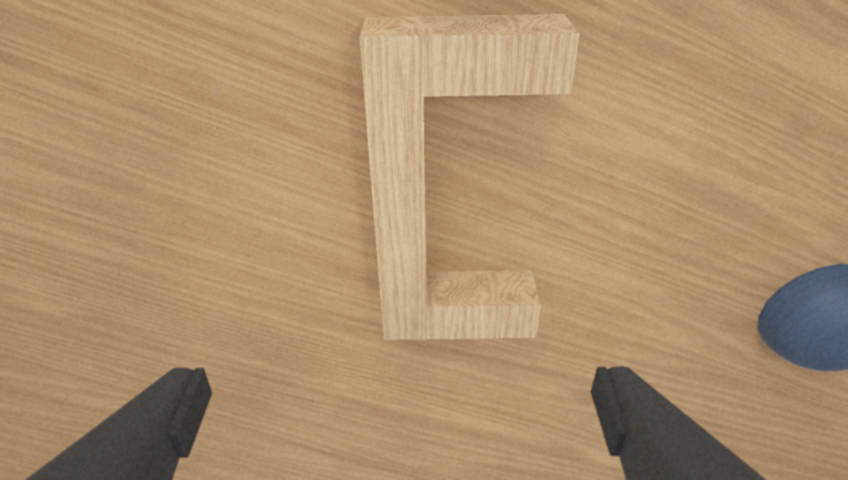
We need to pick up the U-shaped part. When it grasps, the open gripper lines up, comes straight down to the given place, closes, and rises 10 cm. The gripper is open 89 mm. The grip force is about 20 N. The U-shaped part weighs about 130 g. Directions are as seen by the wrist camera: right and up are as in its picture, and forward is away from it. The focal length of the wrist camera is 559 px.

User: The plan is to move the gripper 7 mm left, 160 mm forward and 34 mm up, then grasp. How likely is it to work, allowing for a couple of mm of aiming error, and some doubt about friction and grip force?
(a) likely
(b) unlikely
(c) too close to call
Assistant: a

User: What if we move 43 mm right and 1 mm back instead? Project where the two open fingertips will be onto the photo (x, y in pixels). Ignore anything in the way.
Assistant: (394, 380) and (779, 379)

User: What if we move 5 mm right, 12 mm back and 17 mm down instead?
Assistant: (210, 476) and (632, 475)
